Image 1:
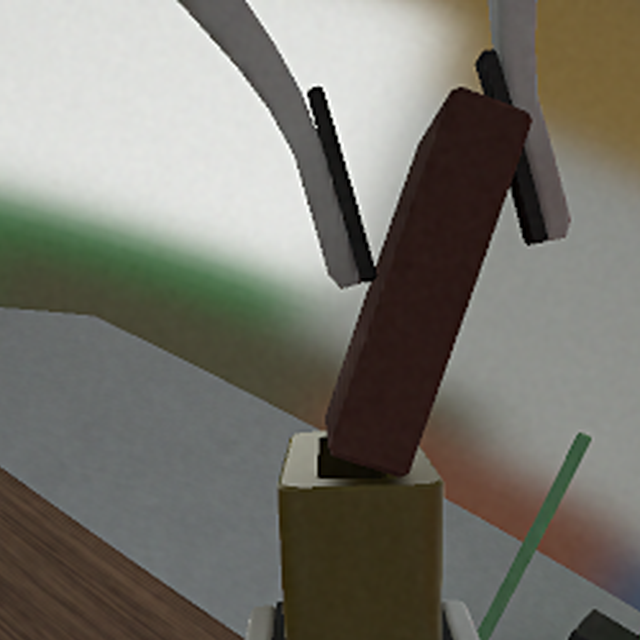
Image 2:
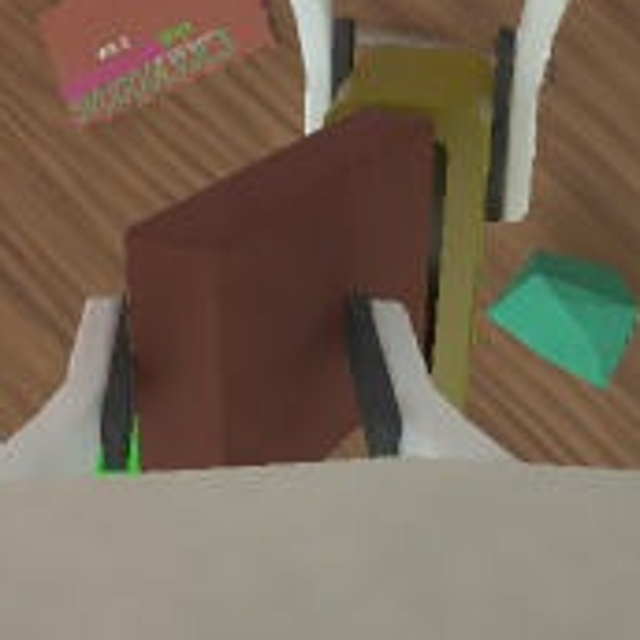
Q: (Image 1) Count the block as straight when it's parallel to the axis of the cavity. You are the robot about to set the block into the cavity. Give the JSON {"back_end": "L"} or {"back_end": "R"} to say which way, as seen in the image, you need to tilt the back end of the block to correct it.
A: {"back_end": "L"}
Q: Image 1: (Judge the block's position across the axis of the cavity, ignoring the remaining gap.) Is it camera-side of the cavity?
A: Yes.
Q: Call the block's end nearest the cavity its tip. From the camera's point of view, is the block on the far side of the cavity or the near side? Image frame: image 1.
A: The near side
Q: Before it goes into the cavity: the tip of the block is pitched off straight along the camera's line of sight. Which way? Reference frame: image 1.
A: Toward the lens
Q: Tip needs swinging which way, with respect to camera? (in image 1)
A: Away from the camera.
